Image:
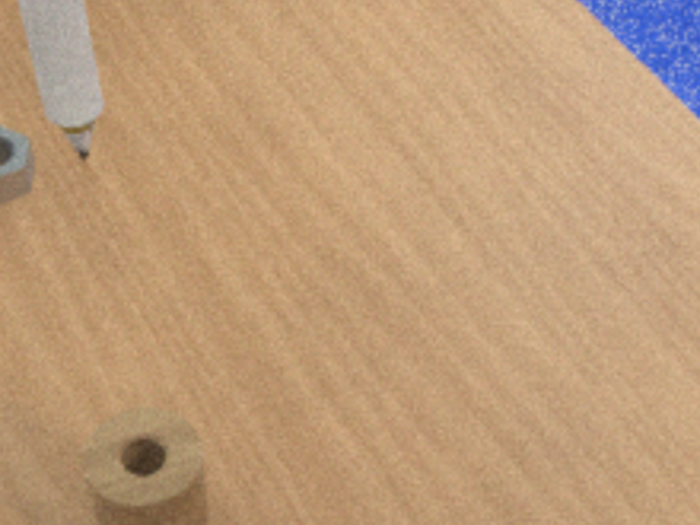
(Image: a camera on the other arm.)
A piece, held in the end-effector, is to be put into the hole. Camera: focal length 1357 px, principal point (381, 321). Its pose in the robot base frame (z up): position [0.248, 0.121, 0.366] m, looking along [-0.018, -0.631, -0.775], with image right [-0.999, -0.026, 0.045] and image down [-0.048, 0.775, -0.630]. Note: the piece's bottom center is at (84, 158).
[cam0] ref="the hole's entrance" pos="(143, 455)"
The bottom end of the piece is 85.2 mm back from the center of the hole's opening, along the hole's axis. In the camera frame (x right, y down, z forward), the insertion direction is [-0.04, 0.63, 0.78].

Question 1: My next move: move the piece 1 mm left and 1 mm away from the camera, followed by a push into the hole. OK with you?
Not yet. That move goes the wrong way. Shift the piece 1 mm right and 1 mm away from the camera. Then push it straight in.

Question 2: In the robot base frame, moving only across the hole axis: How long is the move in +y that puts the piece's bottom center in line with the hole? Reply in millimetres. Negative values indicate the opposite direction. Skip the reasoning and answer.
-1

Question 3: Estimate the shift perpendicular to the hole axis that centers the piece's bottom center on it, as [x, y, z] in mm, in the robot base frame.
[-1.1, -1.2, 0.0]

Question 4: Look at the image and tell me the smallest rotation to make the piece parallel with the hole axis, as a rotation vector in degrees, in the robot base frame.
[2, -1, 0]

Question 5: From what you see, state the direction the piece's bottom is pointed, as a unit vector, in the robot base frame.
[-0.02, -0.03, -1.00]

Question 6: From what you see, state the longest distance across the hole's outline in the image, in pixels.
45 px

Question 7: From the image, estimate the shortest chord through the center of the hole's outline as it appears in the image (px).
37 px

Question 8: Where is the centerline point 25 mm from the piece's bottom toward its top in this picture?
(58, 34)

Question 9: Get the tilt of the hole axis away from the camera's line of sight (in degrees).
34 degrees

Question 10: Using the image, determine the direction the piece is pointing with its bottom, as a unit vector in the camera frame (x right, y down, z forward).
[-0.02, 0.61, 0.80]

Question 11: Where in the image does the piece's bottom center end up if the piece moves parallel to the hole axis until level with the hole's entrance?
(137, 459)
